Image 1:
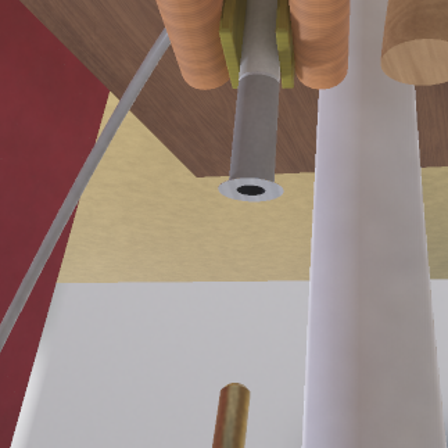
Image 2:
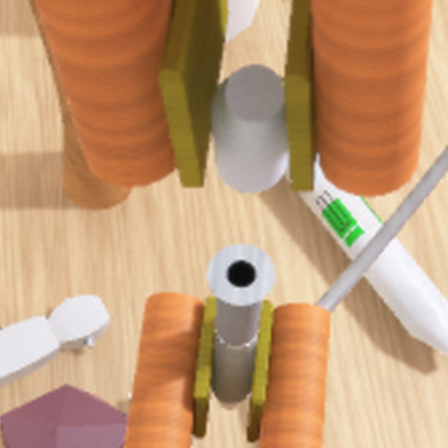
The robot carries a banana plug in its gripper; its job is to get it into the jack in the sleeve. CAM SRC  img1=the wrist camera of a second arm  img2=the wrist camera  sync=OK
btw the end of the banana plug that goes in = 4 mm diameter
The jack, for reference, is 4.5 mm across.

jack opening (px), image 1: (251, 190)
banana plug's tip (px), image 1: (235, 388)
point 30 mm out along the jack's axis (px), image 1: (233, 415)
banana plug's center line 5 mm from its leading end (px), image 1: (230, 429)
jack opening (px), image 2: (241, 274)
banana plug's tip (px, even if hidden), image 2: (249, 182)
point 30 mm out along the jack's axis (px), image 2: (250, 171)
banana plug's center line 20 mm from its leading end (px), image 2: (251, 154)
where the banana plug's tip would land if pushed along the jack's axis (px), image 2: (241, 273)
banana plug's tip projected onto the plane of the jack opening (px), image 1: (251, 190)
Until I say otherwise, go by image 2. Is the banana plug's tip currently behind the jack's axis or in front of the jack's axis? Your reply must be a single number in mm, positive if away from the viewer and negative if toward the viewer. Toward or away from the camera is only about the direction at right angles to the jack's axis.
0
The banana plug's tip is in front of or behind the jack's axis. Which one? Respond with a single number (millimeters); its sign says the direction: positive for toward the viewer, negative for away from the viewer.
0
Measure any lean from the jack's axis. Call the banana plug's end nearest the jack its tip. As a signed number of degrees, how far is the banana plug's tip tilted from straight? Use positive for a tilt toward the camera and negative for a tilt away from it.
-21°
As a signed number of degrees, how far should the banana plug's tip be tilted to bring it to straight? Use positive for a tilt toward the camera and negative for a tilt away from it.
+21°
